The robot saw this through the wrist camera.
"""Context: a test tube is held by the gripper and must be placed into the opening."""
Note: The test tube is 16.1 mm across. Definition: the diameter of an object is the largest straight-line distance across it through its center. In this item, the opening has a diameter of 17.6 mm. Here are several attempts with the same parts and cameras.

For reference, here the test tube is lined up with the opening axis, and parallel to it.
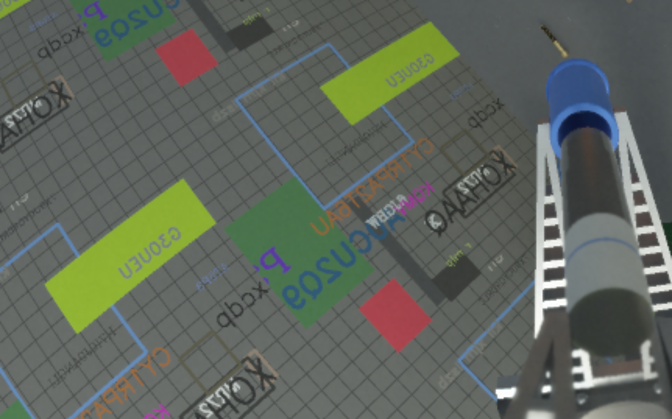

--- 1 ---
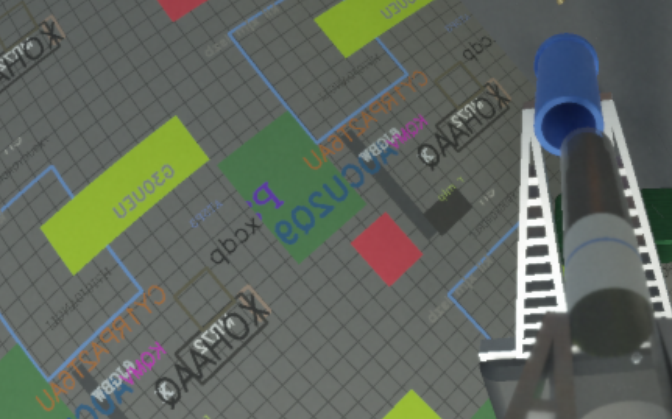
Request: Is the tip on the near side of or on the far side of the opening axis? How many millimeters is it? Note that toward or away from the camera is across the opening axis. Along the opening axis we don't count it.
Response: 2.1 mm to the far side
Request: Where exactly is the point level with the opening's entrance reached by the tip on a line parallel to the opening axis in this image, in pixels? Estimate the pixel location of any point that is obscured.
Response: (585, 132)
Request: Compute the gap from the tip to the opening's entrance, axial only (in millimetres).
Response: 12.4

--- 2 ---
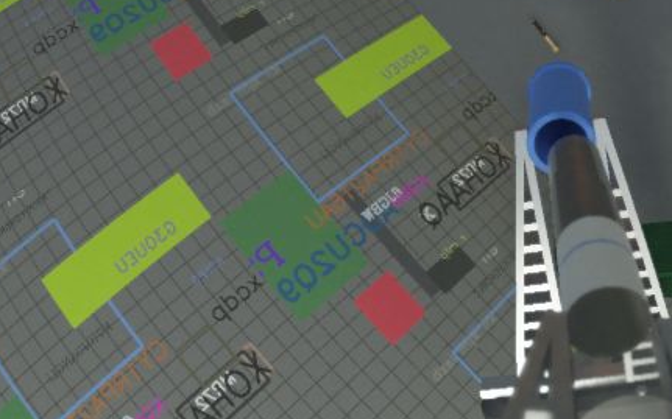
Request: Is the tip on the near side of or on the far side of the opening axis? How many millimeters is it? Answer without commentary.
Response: 0.7 mm to the far side
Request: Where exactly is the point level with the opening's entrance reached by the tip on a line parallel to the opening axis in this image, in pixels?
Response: (572, 145)
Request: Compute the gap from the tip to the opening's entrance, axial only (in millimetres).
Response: 10.6

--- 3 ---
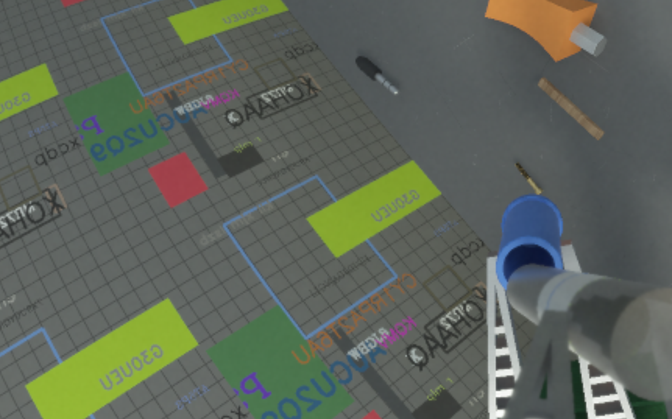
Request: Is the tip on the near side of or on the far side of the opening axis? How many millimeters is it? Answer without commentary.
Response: 2.5 mm to the far side
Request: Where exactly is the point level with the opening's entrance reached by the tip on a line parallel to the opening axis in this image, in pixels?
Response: (532, 275)
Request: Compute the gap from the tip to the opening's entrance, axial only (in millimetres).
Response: 12.4

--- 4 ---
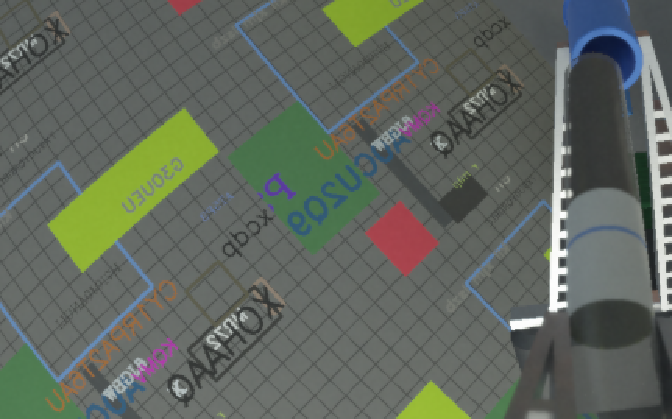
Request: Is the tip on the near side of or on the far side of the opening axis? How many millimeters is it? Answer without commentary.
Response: 2.5 mm to the near side
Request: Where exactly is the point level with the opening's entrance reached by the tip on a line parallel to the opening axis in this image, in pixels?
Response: (590, 57)
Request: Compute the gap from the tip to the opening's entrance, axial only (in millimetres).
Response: 14.4
